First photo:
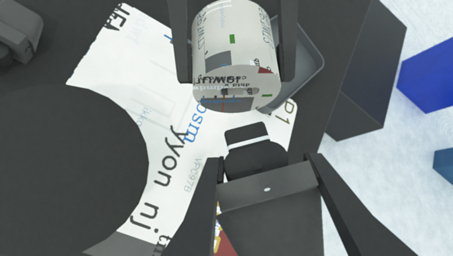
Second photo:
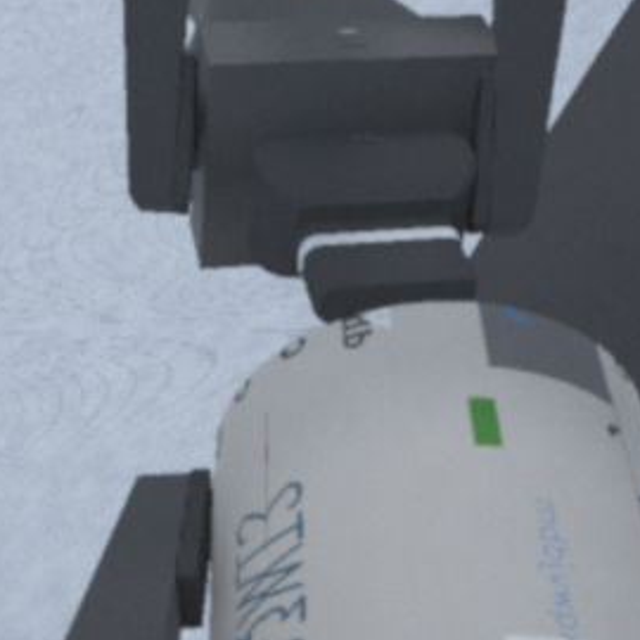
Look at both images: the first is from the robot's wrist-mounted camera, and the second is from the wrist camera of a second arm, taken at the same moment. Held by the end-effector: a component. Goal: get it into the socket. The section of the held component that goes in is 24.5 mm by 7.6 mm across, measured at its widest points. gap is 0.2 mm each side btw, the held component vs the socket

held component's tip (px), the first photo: (243, 128)
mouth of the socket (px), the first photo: (239, 91)
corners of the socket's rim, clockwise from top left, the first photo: (220, 88), (260, 87), (258, 94), (219, 95)
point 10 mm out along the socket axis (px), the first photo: (240, 105)
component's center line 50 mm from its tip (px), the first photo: (270, 213)
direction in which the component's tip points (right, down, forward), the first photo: [-0.24, -0.88, 0.42]
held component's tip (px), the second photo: (398, 302)
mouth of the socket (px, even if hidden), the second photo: (414, 453)
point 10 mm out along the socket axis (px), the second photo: (407, 397)
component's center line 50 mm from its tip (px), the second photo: (323, 109)
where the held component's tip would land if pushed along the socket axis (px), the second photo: (414, 443)
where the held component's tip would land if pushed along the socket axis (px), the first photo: (240, 89)

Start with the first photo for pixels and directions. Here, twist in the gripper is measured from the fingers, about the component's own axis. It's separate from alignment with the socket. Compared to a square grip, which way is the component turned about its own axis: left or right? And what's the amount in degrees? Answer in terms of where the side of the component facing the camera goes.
left, 1°

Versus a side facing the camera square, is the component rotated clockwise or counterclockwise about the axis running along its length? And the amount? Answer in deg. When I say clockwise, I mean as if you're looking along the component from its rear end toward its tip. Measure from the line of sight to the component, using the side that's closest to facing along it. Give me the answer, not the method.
clockwise, 6°

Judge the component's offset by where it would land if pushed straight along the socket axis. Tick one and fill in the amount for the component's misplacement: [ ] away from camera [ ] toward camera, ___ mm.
Toward camera, 2 mm

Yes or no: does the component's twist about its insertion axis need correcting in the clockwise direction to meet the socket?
Yes

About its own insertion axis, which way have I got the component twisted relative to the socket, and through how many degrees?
Counterclockwise, through 8 degrees.

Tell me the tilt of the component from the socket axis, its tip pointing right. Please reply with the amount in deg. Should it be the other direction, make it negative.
-10

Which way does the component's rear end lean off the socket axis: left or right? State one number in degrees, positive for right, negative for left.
+10

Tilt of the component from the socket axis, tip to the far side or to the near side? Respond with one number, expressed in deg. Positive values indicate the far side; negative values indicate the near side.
-1
